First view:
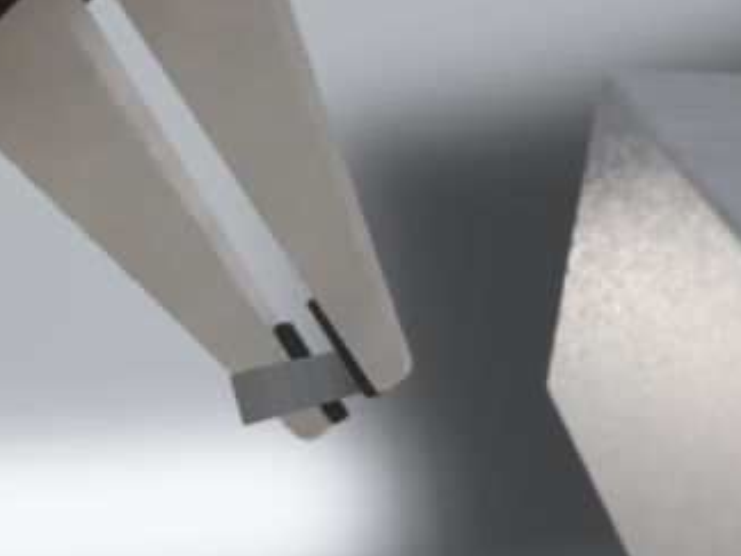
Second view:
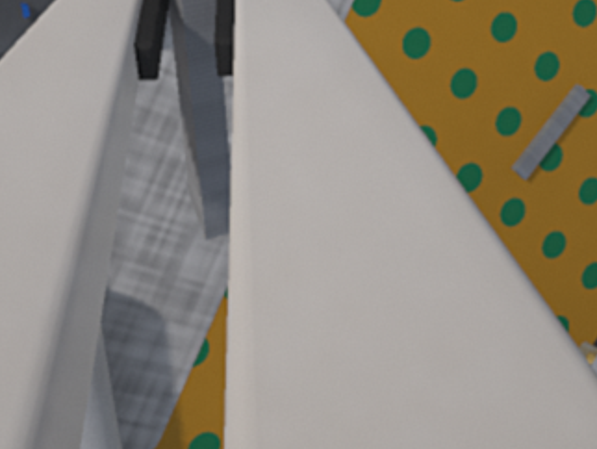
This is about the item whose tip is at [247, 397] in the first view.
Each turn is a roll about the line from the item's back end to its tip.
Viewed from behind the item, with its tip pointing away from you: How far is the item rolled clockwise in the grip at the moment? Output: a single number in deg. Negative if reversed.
-18
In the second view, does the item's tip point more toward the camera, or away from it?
away
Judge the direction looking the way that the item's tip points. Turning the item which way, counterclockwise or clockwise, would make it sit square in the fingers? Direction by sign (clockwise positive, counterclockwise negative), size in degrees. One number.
18
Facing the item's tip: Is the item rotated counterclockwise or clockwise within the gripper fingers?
clockwise
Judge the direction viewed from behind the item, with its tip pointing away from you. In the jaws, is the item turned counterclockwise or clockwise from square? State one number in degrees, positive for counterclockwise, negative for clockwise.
18
